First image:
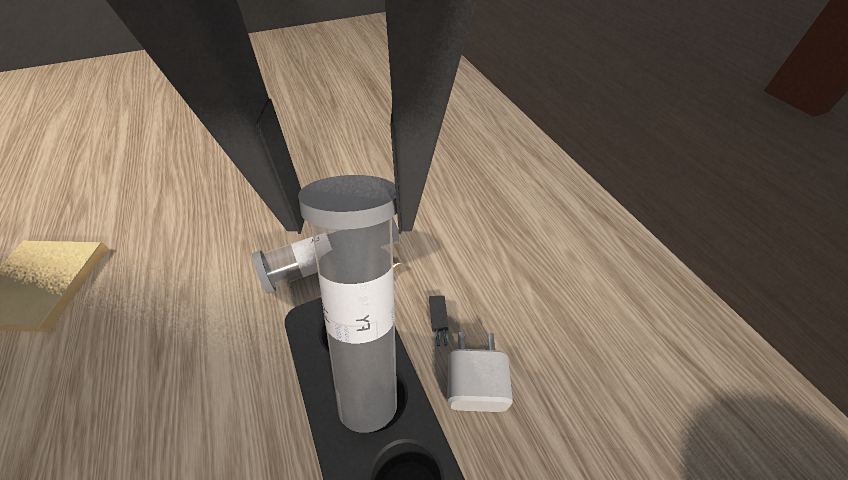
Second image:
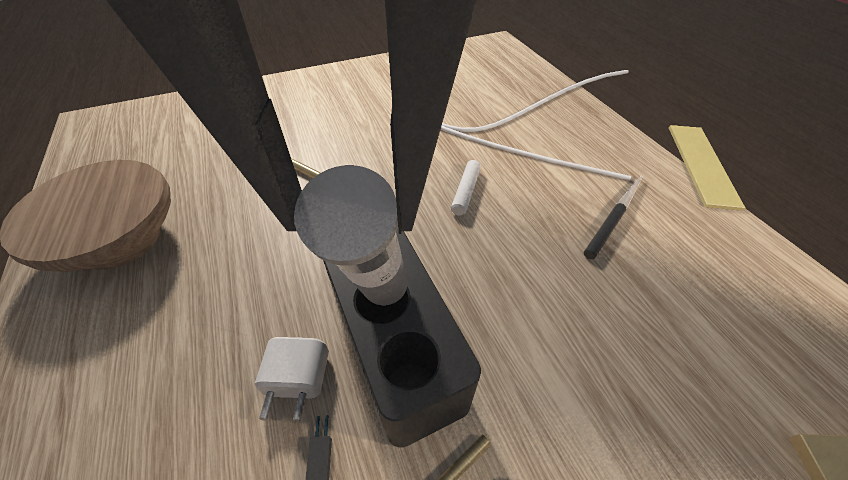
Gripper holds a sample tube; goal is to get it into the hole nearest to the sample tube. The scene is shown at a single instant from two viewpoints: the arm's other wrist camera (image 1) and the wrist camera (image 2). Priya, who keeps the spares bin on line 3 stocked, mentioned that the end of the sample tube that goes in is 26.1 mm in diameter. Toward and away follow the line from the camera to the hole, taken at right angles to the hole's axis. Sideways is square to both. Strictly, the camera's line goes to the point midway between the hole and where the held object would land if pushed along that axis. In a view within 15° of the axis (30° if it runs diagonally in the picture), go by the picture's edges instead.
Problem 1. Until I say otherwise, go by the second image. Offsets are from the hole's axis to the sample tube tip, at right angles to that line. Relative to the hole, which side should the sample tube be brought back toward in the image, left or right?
Left
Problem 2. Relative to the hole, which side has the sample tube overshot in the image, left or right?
Right
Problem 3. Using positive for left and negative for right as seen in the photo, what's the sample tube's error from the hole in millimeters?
-3 mm
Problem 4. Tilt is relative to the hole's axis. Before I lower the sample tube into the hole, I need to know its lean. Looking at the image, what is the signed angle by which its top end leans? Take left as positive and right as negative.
5°
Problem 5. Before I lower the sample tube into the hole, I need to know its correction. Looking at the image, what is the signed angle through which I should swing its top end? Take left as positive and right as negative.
-5°
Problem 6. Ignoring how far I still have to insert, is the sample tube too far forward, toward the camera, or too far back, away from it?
It's too far back.
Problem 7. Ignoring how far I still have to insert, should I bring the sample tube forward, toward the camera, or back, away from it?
I should bring it forward.
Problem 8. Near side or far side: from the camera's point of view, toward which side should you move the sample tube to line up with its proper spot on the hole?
Near side
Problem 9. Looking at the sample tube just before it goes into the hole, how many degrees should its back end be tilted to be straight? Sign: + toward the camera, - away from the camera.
-21°
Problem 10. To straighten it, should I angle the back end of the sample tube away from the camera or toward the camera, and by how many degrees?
Away from the camera, 21 degrees
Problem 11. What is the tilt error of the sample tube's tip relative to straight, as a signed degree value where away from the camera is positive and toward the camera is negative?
+21°
